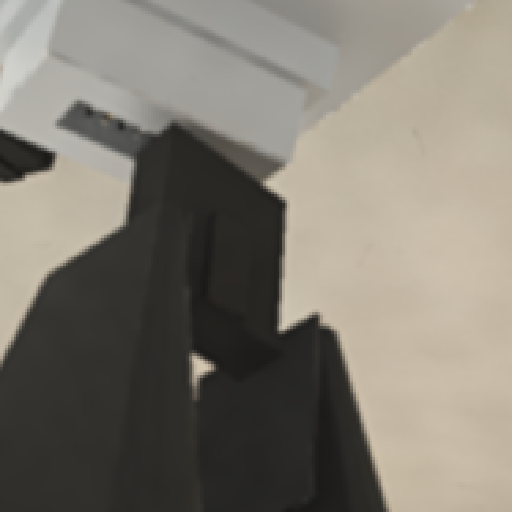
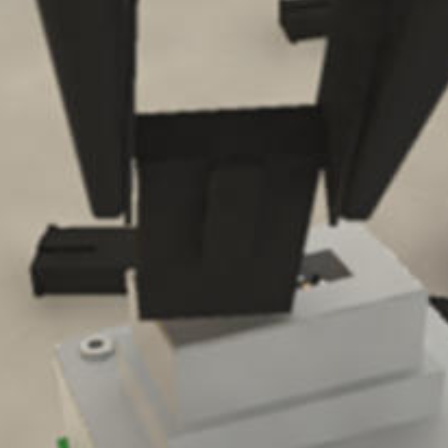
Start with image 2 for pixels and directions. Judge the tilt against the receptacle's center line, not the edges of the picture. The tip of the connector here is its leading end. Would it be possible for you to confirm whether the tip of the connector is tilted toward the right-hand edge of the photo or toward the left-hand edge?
It is tilted toward the left-hand edge.
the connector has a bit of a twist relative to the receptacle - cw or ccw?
cw
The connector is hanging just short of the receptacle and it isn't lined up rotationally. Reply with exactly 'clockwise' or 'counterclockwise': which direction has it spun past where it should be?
clockwise
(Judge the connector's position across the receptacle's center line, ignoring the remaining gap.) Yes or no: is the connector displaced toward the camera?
Yes
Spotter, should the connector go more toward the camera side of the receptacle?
No
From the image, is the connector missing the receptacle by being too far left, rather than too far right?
Yes
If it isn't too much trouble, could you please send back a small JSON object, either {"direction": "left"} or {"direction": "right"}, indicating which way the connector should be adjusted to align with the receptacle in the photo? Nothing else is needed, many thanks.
{"direction": "right"}
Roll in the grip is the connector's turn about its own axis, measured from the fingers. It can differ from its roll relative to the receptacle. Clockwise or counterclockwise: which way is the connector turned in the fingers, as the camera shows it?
counterclockwise
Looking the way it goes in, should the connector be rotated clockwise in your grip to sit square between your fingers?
Yes
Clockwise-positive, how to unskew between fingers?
+5°
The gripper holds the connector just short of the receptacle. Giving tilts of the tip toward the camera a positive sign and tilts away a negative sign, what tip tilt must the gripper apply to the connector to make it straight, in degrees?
+17°
